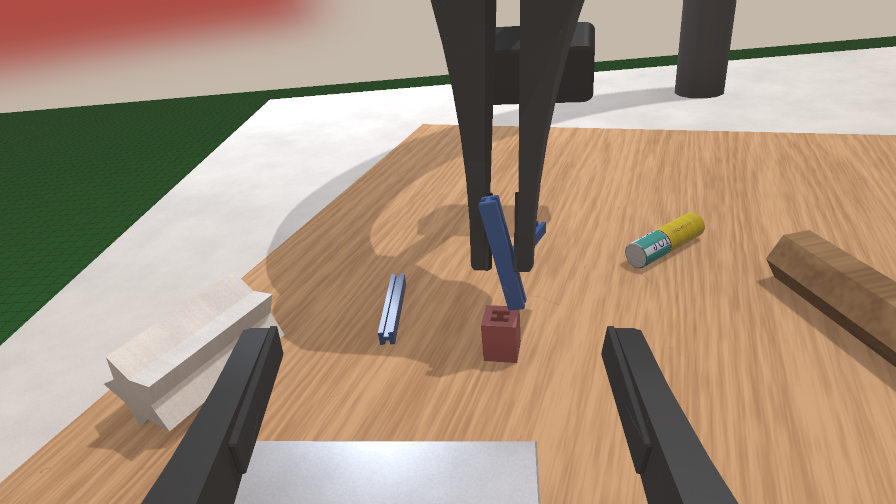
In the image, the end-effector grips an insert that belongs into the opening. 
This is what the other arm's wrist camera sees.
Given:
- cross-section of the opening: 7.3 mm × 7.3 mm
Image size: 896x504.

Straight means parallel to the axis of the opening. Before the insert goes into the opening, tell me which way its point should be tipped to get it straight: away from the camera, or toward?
Away
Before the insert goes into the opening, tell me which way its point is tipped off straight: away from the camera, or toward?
Toward
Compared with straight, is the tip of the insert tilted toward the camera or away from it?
The tip is tilted 2° toward the camera.
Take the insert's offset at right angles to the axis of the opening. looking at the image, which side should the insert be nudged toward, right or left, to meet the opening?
left
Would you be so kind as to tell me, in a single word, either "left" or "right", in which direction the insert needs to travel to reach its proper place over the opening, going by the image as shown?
left
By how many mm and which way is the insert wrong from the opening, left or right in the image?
7.7 mm right
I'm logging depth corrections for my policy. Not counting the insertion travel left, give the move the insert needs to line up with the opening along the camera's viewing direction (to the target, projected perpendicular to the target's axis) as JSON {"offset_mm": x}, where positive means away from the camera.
{"offset_mm": -4.0}
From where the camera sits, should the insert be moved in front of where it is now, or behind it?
in front
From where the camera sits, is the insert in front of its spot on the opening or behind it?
behind
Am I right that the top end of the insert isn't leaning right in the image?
Yes
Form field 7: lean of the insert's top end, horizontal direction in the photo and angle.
Left, 11°
